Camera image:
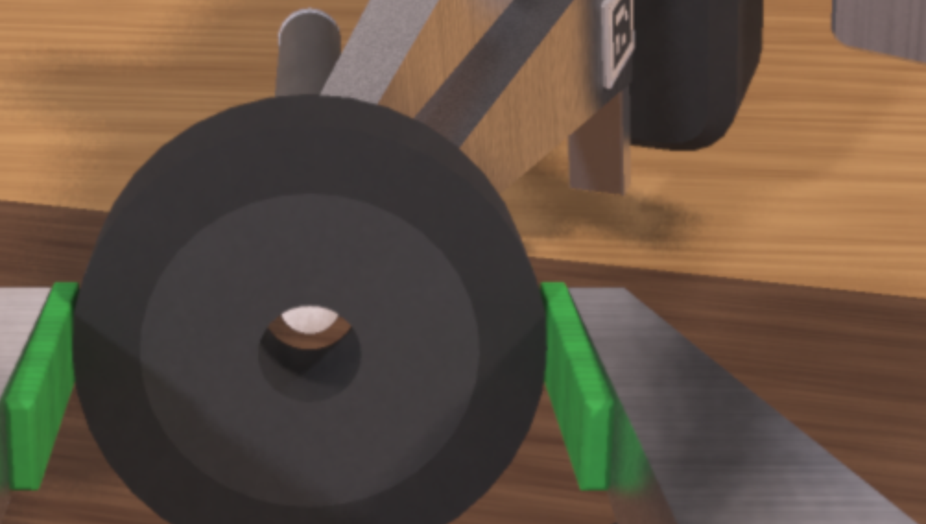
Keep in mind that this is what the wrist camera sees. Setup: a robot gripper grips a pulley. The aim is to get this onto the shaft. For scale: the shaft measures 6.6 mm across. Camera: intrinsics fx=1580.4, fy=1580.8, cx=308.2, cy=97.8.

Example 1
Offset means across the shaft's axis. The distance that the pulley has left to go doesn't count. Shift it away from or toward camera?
Away
